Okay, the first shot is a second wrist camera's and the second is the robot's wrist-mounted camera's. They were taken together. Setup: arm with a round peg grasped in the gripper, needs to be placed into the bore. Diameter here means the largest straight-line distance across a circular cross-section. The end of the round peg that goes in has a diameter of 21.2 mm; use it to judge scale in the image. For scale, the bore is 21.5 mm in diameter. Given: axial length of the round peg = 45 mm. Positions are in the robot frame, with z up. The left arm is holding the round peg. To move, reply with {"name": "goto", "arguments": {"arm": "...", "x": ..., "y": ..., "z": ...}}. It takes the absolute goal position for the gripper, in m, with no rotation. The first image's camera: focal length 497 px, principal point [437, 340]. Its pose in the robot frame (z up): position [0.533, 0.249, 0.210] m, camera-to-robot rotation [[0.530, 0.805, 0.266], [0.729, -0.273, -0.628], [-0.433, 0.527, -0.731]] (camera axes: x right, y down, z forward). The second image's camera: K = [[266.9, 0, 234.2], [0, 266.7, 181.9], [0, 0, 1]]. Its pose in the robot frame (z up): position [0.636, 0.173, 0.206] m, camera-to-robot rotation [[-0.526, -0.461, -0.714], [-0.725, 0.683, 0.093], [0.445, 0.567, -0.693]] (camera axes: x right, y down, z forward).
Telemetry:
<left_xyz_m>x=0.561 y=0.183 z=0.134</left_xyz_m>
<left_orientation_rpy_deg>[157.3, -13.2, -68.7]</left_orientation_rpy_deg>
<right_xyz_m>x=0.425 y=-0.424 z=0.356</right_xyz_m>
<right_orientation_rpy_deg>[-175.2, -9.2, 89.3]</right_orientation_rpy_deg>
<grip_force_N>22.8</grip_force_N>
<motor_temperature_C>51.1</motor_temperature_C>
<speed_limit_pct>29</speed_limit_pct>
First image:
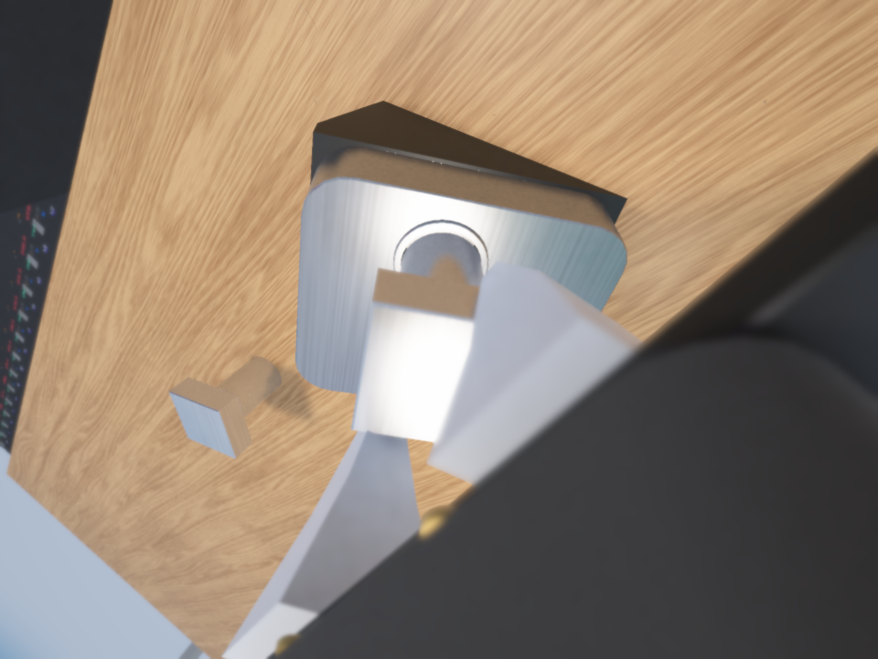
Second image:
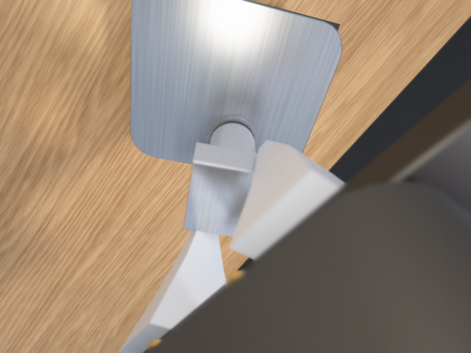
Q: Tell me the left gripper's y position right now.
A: 0.183 m

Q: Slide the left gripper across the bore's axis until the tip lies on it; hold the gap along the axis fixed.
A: {"name": "goto", "arguments": {"arm": "left", "x": 0.561, "y": 0.183, "z": 0.134}}

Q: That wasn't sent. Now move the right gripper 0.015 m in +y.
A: {"name": "goto", "arguments": {"arm": "right", "x": 0.425, "y": -0.409, "z": 0.356}}
